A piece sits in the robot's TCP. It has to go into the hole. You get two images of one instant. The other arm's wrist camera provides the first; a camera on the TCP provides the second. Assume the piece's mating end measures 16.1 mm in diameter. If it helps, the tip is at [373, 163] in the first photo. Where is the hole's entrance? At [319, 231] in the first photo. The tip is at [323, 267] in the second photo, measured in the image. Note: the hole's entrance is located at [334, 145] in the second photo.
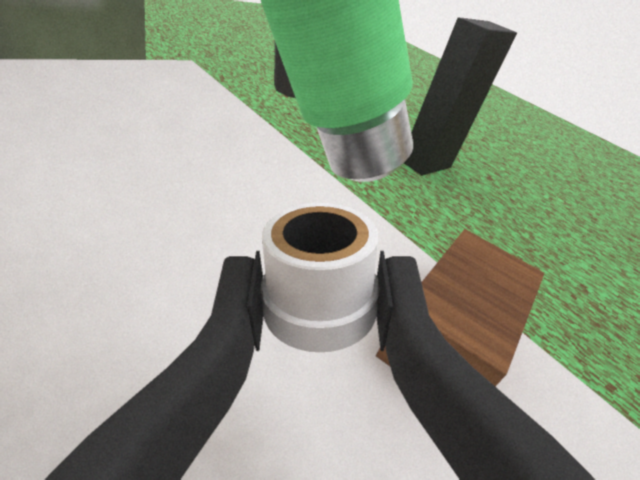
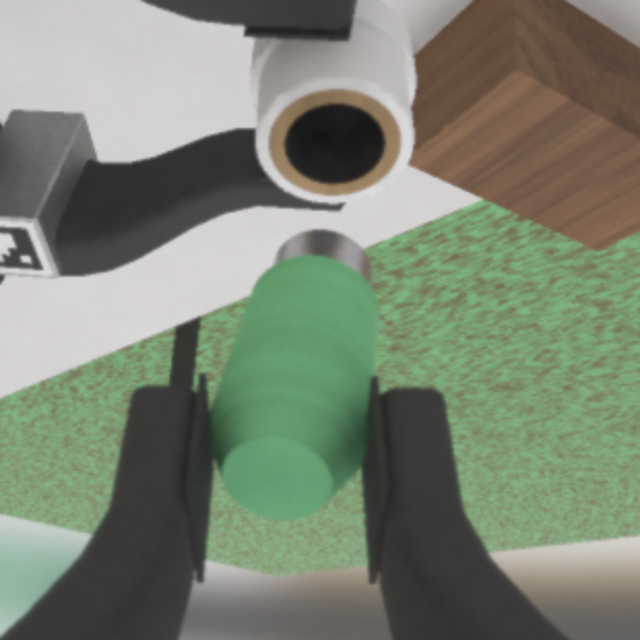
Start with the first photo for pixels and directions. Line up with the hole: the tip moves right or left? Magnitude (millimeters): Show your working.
Tip at [373, 163], hole at [319, 231]
Gap along the axis ≈ 17.5 mm
Pushed straight in, it lands at [367, 237]
Its miss has a component of 47.4 px right
Scale that way ≈ 4.52 px/mm
Offset = 47.4 / 4.52 = 10.5 mm
So: 10.5 mm left

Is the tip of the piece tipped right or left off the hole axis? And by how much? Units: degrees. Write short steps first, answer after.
Tip at [373, 163]
20 mm back along its center line: [346, 62]
If it were straight, that would be at [382, 53]
The difference has a component of 35.6 px left
At about 6.09 px/mm, that's 35.6 / 6.09 = 5.8 mm
Its tail end leans asin(5.8 / 20) = 17° that way, so its tip points right
So: 17 degrees right

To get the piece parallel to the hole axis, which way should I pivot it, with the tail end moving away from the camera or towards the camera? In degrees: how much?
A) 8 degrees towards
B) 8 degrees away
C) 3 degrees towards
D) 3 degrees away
B

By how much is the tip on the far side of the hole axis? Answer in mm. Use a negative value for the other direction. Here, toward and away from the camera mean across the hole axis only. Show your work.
The first photo: tip at [373, 163], hole at [319, 231]
The second photo: tip at [323, 267], hole at [334, 145]
Let g be the gap along the axis, d the offset away from the first photo's camera, and s the offset to the right in the first photo
s ≈ 10.5 mm
In the first photo it looks 13.2 mm out along the axis: 0.83 g + 0.56 d - 0.04 s = 13.2
In the second photo it looks -2.4 mm across the axis (right is positive): 1.0 d - 0.08 s = -2.4
Solving: g = 17.5 mm, d = -1.6 mm
So: -1.6

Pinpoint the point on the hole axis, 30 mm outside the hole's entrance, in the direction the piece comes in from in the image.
[319, 94]

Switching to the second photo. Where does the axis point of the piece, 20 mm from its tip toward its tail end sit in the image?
[308, 336]

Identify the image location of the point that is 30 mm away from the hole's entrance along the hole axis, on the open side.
[339, 280]

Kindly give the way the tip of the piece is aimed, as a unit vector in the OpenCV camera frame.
[0.12, -0.56, 0.82]

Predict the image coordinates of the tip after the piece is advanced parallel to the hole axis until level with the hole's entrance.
[322, 193]

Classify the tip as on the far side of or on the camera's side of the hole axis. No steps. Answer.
far side
